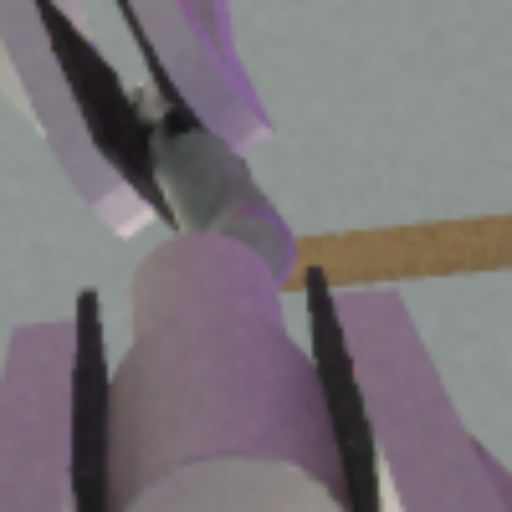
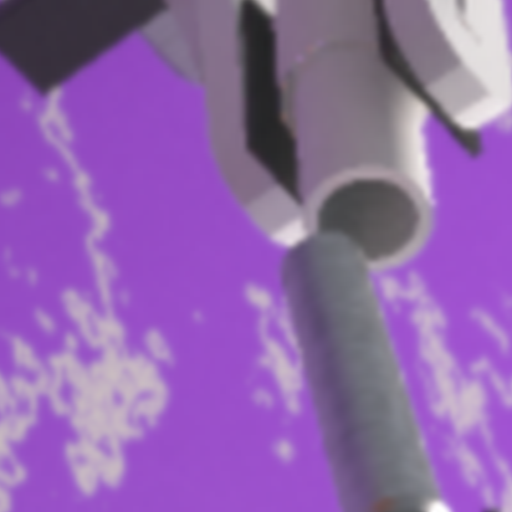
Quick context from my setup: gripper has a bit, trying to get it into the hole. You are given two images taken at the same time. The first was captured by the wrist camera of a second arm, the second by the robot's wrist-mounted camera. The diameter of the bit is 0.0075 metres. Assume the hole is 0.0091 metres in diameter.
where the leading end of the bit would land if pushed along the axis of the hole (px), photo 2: (318, 230)
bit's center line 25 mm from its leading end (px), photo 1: (207, 187)
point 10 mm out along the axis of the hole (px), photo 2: (375, 290)
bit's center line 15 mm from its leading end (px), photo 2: (353, 374)
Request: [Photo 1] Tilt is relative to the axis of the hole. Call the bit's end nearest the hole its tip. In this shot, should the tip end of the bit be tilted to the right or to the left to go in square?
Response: It should be tilted to the left.
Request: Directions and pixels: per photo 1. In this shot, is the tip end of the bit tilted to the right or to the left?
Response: It's tilted to the right.
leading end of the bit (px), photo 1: (249, 255)
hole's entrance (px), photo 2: (367, 220)
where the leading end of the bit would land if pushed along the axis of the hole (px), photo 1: (253, 275)
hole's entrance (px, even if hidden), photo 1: (202, 304)
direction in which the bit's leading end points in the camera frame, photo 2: [-0.12, -0.55, 0.83]
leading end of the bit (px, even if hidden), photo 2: (320, 261)
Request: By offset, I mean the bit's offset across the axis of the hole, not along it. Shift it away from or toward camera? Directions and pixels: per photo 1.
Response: Away
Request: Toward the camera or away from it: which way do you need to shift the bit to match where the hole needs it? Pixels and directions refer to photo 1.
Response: Away
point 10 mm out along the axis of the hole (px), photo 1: (197, 259)
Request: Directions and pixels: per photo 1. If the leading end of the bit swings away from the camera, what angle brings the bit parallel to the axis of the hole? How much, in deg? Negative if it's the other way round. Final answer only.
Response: 5.0
